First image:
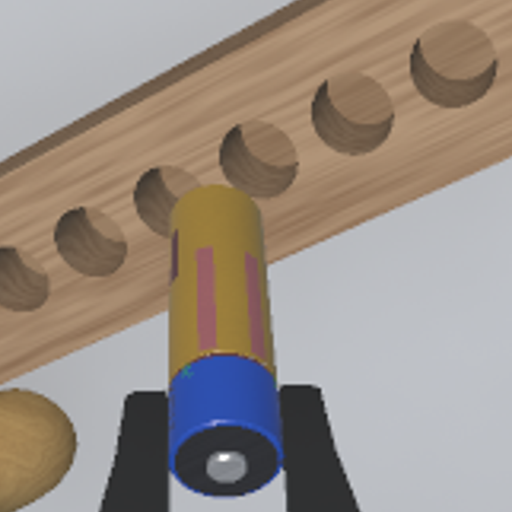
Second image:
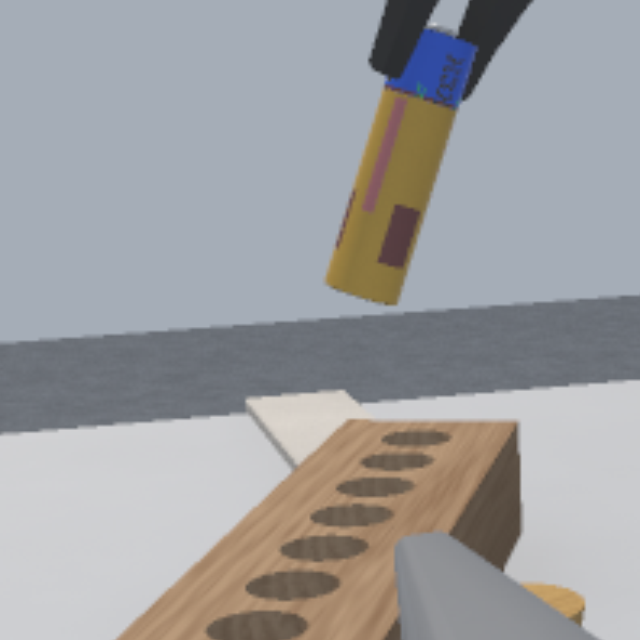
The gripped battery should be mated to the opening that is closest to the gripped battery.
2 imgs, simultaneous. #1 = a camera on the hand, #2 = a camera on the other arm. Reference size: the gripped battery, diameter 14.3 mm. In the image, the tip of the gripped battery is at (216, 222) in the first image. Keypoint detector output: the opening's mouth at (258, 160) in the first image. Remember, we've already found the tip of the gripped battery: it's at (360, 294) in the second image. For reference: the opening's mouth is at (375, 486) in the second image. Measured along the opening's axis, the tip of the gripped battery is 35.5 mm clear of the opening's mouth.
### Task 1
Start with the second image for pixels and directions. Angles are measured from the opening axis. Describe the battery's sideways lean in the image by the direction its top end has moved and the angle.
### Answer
Right, 20°
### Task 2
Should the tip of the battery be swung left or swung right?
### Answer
It should be swung right.
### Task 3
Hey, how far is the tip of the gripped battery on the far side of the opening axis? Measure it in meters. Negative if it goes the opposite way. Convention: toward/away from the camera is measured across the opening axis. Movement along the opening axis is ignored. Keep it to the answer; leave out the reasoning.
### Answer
0.0030
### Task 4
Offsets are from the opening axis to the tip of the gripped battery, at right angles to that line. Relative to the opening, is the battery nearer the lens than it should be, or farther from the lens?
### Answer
Farther
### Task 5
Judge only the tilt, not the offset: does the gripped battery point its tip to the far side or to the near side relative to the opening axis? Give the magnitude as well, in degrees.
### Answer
near side, 3°
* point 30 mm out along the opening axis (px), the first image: (217, 225)
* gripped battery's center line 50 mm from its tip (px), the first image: (226, 462)
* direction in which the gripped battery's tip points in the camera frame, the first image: [-0.10, -0.72, 0.69]
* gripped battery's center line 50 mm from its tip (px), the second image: (440, 34)
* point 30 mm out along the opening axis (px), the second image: (369, 326)
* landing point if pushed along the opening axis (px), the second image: (368, 483)
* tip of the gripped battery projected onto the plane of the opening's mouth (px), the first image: (264, 144)
